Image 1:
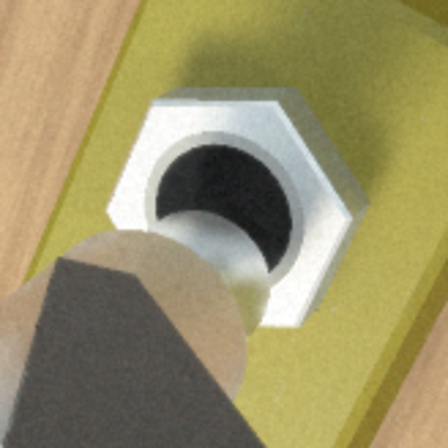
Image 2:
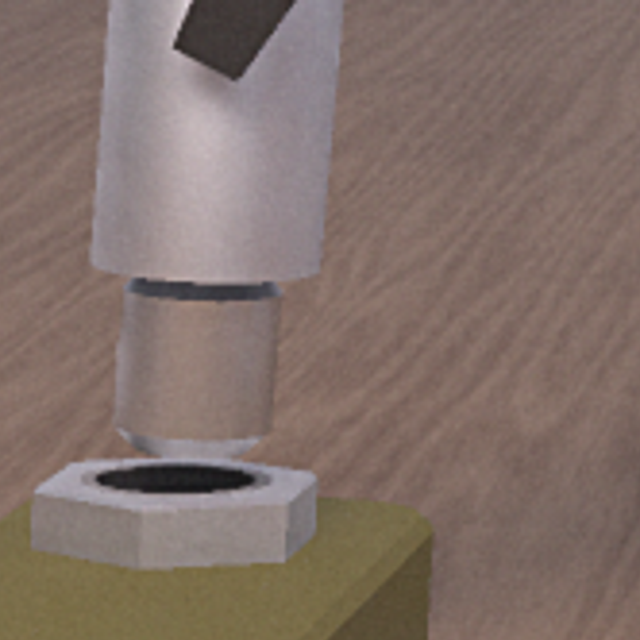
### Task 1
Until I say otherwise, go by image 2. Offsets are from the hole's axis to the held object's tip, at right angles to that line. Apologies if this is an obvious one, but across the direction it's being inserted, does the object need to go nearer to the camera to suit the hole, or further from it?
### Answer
further
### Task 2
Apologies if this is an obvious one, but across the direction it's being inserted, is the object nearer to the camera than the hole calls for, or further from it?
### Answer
nearer
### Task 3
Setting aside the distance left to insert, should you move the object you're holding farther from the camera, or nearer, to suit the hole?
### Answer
Farther
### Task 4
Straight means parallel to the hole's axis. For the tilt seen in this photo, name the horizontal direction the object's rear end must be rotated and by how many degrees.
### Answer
Left, 2°
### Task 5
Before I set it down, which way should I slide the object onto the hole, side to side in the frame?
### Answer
Left
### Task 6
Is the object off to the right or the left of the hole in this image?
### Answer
The right
